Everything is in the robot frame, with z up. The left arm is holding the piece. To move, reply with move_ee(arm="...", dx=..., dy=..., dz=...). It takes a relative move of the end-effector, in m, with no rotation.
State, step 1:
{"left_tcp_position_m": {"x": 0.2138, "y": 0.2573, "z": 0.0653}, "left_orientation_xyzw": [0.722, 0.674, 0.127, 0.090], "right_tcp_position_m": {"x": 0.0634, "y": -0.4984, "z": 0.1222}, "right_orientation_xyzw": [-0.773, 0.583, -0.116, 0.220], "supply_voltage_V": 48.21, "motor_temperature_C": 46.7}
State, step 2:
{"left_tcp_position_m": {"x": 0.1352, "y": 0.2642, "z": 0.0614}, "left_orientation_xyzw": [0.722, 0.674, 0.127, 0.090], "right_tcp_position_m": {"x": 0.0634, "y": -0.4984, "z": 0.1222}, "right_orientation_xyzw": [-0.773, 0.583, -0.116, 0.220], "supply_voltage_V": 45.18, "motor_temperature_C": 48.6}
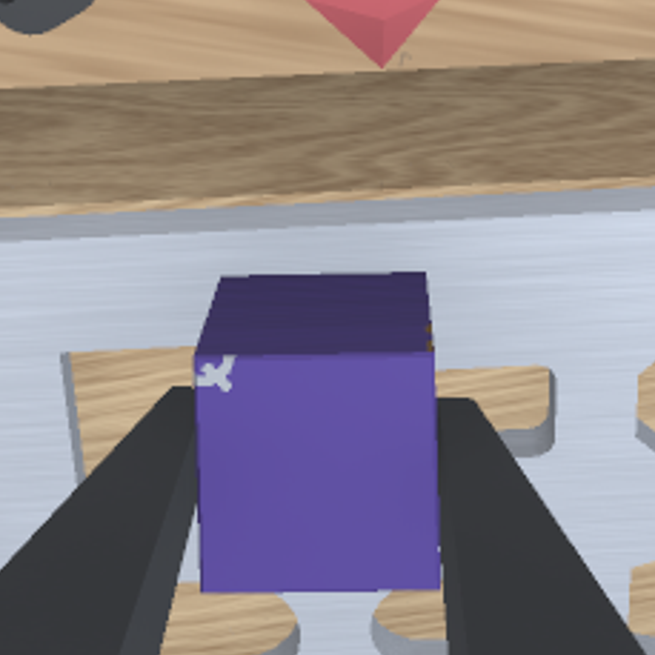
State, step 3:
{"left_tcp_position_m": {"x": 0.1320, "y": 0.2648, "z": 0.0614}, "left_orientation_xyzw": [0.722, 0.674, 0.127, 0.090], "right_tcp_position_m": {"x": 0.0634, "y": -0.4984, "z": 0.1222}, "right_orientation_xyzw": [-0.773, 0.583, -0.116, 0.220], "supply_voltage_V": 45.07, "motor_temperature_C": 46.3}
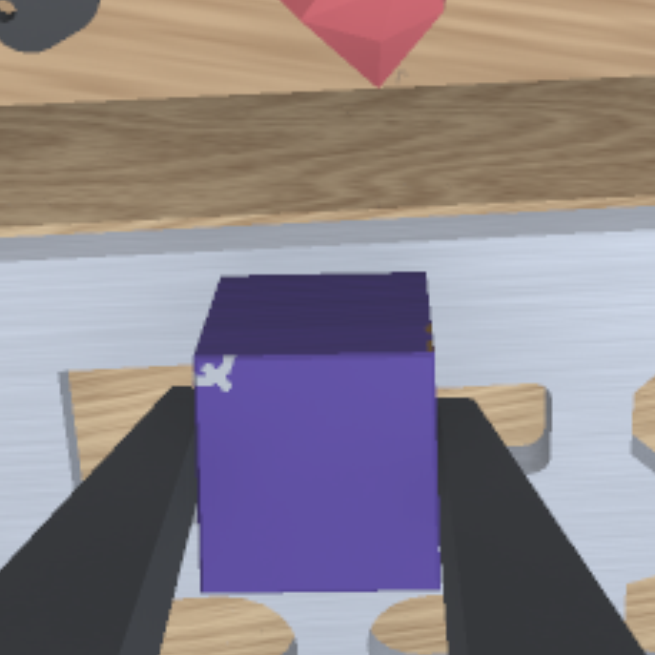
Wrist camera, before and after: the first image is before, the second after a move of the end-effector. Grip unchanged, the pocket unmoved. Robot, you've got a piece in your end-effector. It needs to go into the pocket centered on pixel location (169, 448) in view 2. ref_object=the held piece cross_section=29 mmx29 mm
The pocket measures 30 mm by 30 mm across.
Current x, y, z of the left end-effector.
{"x": 0.1320, "y": 0.2648, "z": 0.0614}

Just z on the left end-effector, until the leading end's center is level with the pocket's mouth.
move_ee(arm="left", dx=0.0000, dy=0.0000, dz=-0.0051)
